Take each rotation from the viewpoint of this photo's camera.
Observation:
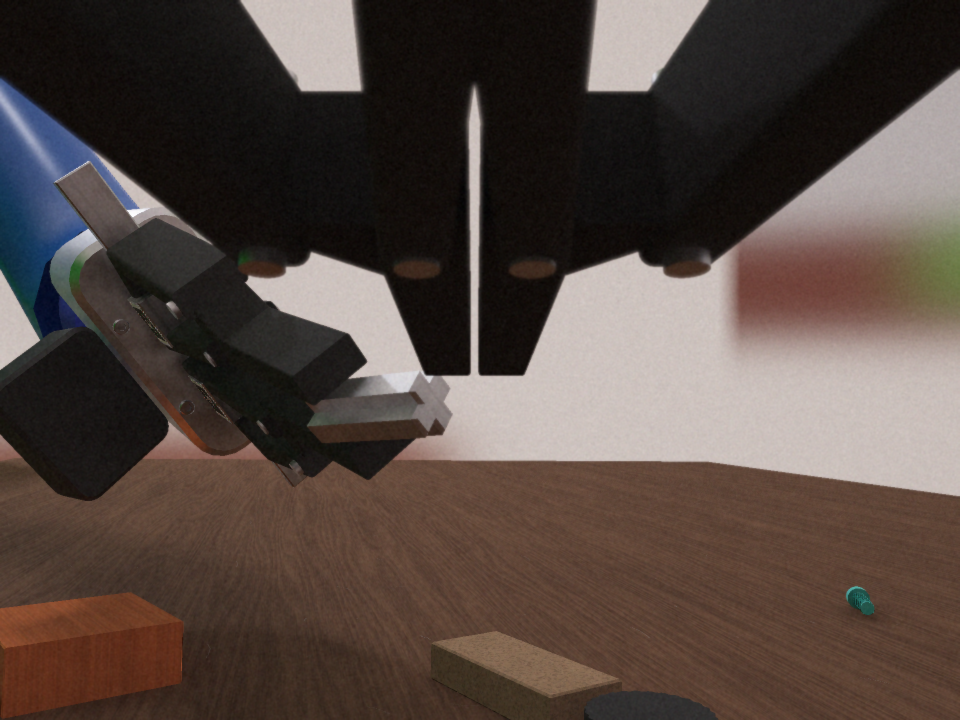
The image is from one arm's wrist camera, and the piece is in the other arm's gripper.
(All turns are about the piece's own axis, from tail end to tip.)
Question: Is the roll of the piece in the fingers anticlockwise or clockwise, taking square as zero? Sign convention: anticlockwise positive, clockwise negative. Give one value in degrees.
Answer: 8
